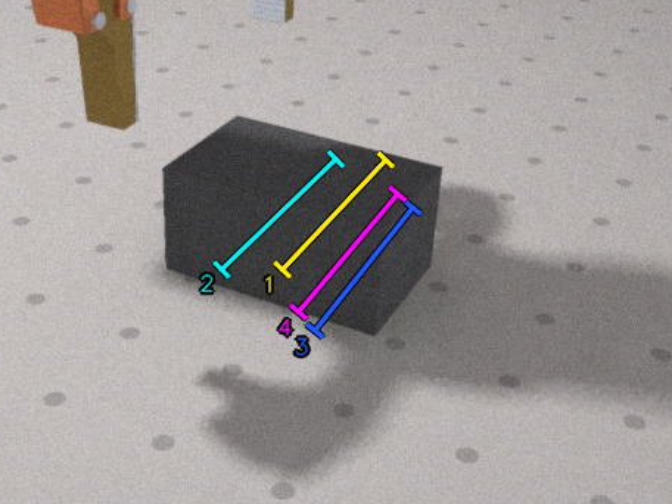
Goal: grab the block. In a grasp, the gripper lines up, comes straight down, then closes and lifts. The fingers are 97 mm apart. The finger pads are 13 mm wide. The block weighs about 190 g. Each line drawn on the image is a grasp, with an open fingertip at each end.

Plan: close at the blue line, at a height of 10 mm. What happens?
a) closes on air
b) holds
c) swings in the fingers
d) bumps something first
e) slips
b
